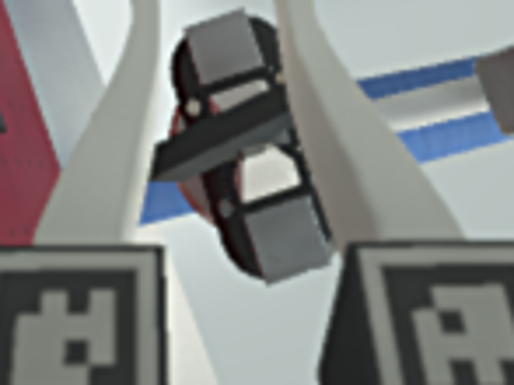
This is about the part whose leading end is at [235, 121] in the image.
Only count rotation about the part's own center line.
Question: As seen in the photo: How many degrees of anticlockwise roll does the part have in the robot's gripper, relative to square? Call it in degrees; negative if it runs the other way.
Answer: 7
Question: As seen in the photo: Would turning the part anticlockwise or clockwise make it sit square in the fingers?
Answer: clockwise
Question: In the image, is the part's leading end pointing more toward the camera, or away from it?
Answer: toward
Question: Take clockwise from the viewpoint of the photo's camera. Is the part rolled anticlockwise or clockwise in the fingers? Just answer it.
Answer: anticlockwise
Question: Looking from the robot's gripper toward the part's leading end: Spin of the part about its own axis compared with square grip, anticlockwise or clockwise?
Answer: clockwise
